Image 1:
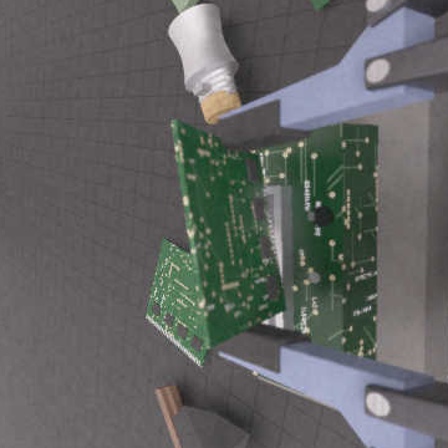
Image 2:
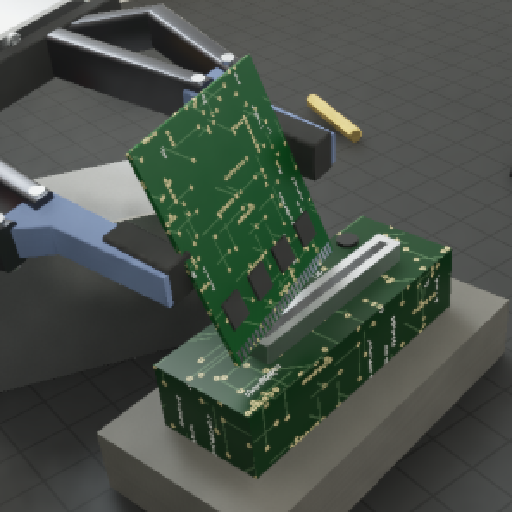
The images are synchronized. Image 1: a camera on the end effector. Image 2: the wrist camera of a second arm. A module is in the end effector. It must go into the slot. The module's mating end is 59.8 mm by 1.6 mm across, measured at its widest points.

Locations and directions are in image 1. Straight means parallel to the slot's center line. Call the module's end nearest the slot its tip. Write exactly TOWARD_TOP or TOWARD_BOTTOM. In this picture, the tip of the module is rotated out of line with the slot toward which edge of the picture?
TOWARD_BOTTOM

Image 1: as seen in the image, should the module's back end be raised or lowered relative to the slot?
it should be lowered.

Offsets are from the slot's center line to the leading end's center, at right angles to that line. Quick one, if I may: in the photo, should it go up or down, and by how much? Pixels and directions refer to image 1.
Down, 15.4 mm

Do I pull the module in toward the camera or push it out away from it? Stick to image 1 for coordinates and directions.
Push it out away from the camera, 6.3 mm.

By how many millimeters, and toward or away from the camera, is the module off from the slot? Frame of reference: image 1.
6.3 mm toward the camera.

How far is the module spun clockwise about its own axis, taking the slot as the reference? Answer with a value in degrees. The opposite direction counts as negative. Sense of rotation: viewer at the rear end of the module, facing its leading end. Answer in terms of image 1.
-11

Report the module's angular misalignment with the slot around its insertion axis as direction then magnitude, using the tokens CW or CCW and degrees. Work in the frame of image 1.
CCW 11

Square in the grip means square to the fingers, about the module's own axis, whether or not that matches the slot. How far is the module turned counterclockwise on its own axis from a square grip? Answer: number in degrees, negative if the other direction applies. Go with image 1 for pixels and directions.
9

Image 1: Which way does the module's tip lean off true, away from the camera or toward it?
Away

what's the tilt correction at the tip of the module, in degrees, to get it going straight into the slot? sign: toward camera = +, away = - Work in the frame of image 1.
+19°
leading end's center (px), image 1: [271, 231]
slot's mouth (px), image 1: [270, 272]
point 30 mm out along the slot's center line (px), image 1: [218, 285]
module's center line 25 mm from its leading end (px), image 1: [248, 231]
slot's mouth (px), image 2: [326, 286]
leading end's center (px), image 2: [288, 304]
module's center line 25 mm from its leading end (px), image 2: [255, 235]
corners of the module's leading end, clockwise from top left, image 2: [328, 252], [332, 251], [241, 365], [237, 365]
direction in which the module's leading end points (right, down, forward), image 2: [0.36, 0.81, 0.46]
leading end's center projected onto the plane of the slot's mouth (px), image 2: [288, 309]
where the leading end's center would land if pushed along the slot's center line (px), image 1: [274, 230]

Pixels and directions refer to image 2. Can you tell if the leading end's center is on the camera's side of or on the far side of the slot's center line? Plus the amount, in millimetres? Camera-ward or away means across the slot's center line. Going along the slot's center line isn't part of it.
11.1 mm to the camera's side

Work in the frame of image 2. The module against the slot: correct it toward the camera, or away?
away
